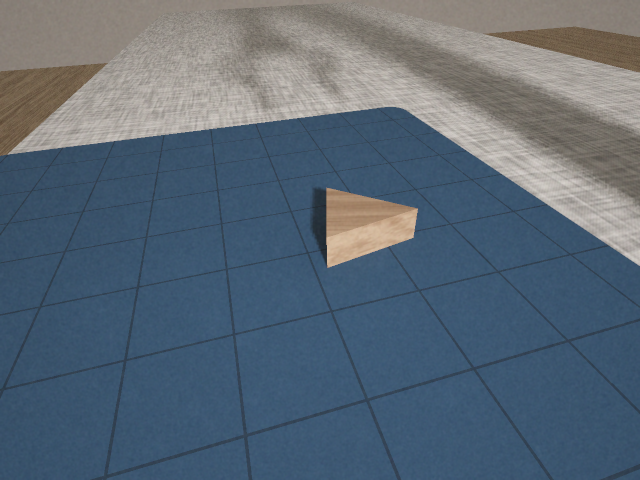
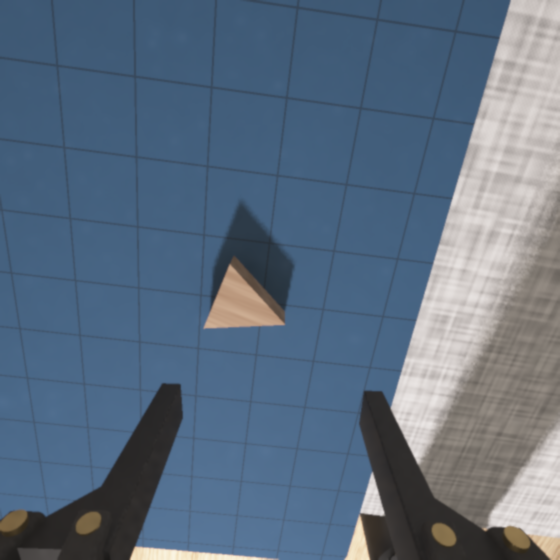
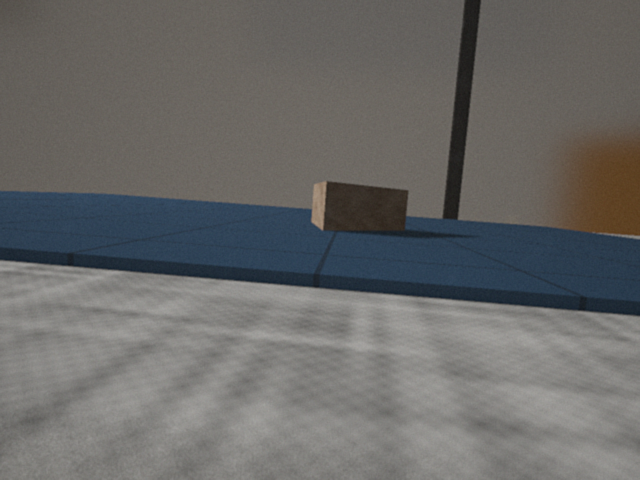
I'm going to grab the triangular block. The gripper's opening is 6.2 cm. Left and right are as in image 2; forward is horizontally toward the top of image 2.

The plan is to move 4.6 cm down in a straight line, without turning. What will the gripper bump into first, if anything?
Nothing
